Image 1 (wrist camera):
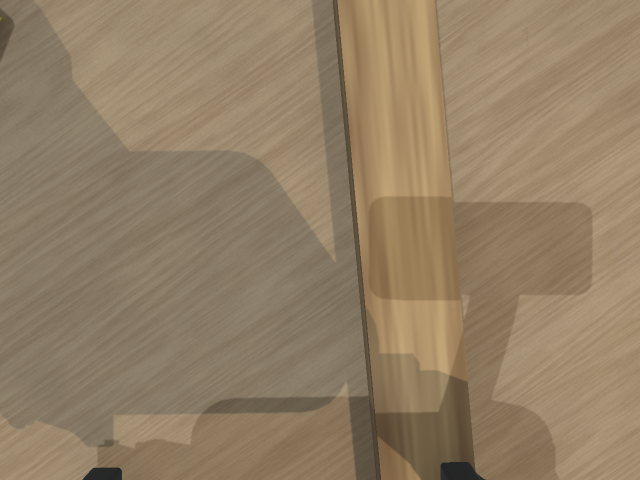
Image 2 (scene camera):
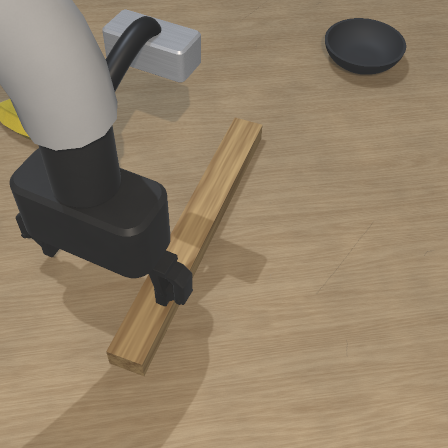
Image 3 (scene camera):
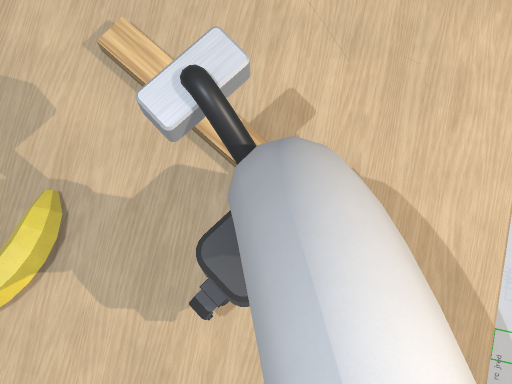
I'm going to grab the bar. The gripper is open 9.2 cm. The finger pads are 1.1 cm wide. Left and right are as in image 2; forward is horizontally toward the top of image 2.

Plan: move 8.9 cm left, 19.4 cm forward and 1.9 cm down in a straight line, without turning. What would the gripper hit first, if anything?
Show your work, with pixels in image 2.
Path of the gripper's tip: [107, 273] to [42, 119]
Height above the table: 2.1 cm to 0.1 cm
After 2.2 cm, a finger hits the bar at [162, 271].
Answer: The bar
